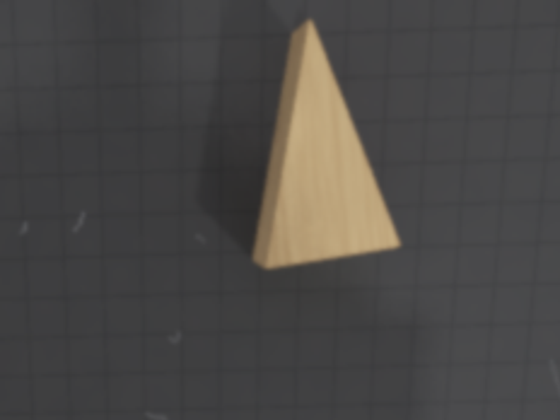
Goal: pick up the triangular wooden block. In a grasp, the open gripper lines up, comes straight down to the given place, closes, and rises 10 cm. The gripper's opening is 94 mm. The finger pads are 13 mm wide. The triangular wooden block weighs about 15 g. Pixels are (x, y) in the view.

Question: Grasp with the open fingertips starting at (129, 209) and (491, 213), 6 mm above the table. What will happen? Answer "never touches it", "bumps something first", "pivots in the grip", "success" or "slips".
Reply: success
